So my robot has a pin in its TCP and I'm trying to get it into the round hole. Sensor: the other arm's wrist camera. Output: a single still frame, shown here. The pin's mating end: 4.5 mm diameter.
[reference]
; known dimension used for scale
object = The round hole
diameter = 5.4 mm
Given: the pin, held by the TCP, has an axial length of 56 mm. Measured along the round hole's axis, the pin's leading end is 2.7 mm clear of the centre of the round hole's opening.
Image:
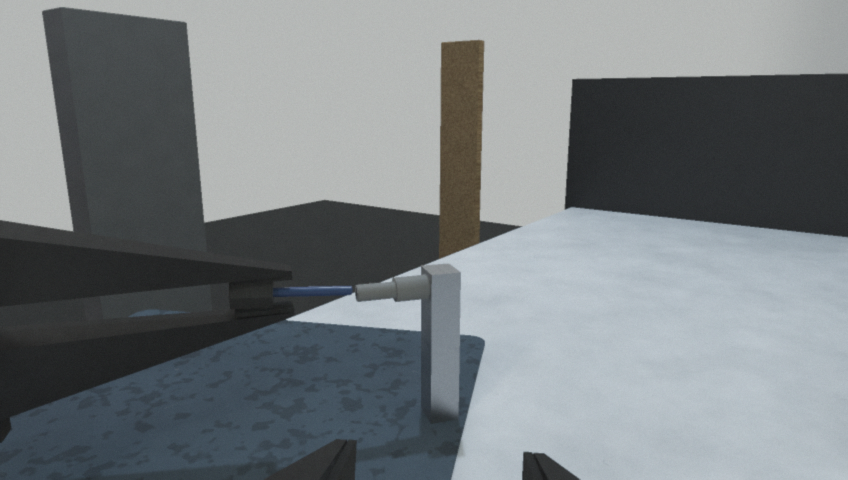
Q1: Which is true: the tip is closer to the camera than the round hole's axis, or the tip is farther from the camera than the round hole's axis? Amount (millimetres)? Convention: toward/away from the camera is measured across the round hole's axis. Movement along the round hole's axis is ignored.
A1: Can't tell exactly from this view: somewhere between 14.0 mm closer and 2.0 mm closer. A closer look or another angle would help.
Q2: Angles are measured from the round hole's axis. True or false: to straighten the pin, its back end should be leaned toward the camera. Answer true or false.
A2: true
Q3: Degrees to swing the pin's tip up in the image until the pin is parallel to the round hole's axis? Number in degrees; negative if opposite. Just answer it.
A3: 4.3
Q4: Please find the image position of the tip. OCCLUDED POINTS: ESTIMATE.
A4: (352, 290)
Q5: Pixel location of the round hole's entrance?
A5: (356, 293)
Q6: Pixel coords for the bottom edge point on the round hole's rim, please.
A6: (356, 299)
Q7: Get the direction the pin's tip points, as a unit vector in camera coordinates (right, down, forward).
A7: [0.98, 0.00, 0.21]
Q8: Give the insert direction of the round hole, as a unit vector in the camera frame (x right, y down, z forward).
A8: [0.95, -0.07, 0.30]
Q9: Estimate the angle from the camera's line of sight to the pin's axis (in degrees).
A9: 85.1°
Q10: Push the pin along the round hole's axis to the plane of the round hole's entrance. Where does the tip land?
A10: (357, 289)
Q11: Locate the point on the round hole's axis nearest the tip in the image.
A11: (350, 294)
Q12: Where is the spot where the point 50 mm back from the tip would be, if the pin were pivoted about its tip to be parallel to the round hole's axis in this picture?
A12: (244, 300)
